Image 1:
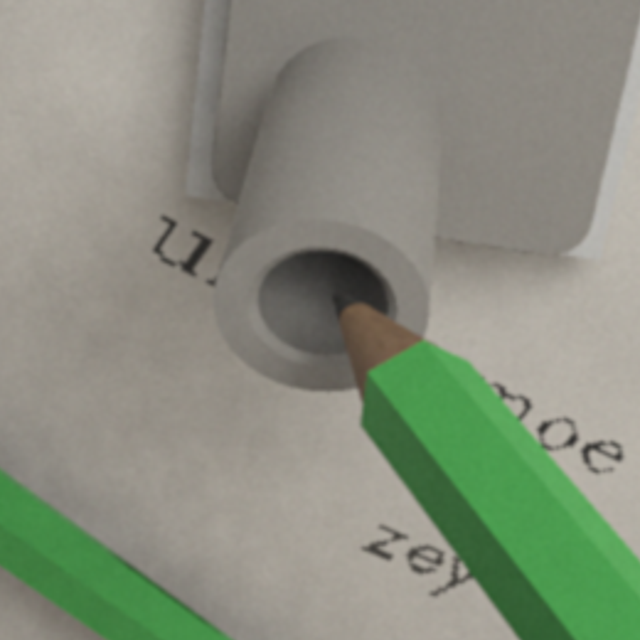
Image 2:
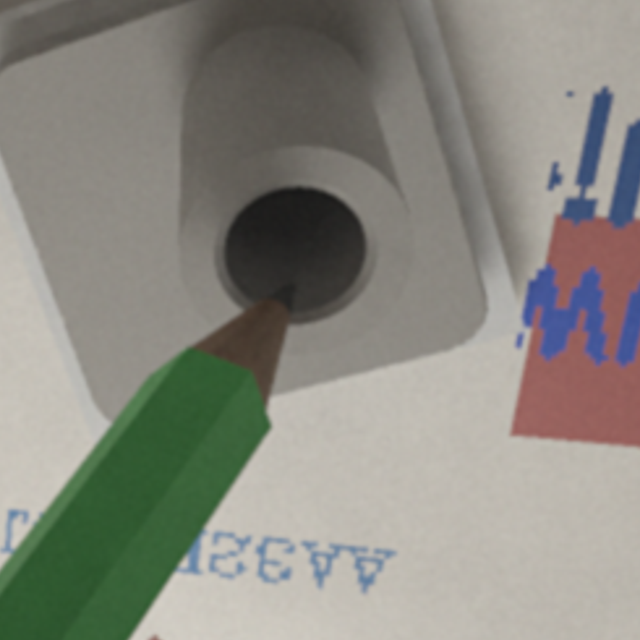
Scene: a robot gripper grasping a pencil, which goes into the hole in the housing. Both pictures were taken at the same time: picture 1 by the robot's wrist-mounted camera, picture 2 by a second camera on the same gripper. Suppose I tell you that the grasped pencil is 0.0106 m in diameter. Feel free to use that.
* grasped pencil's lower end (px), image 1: [337, 295]
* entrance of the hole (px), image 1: [323, 308]
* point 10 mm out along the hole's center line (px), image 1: [312, 367]
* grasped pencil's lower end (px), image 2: [290, 288]
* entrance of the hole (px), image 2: [294, 253]
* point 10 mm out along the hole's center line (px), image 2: [301, 297]
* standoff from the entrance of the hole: 1 mm
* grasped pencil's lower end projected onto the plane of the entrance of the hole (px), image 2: [290, 282]
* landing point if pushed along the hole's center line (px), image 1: [338, 288]
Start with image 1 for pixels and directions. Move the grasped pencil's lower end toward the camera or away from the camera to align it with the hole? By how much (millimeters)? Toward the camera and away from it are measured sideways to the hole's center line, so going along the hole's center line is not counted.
away, 2 mm
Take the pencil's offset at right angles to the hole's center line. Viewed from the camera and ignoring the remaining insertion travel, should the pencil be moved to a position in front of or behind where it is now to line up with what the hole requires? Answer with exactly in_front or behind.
behind
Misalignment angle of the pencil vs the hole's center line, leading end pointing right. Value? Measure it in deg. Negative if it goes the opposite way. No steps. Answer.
-25.5
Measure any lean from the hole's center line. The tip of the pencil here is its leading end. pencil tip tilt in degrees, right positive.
-25.5
